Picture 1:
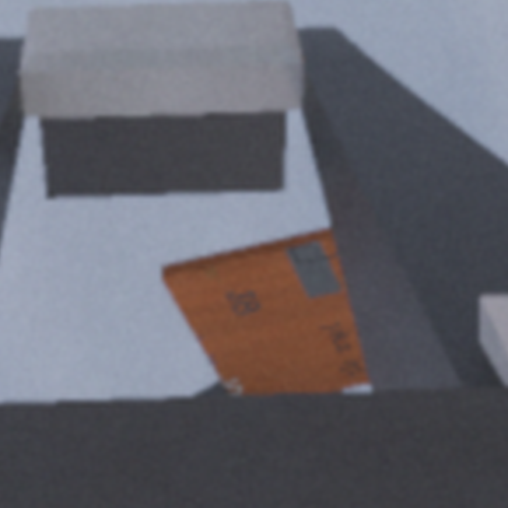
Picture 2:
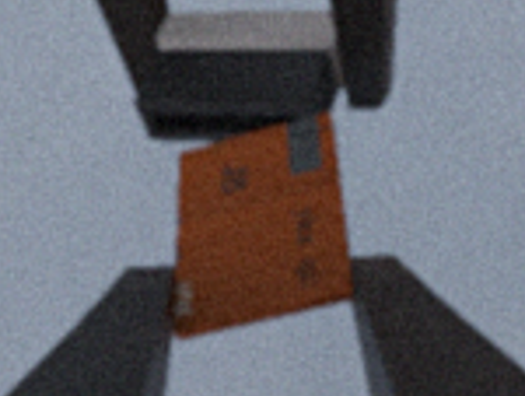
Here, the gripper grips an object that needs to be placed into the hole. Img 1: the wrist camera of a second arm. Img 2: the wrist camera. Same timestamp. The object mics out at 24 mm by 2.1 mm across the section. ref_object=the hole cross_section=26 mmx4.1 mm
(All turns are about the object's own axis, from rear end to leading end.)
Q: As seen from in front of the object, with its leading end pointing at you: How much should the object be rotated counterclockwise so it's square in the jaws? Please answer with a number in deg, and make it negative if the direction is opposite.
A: 17.0

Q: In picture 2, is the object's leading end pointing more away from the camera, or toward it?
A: away

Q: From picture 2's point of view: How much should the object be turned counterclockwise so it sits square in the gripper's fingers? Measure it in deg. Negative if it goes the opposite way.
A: -17.0

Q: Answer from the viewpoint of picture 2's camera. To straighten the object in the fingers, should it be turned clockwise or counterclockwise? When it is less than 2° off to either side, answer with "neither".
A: clockwise

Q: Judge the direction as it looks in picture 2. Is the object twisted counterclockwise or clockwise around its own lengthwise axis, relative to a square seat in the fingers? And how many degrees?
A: counterclockwise, 17.0°
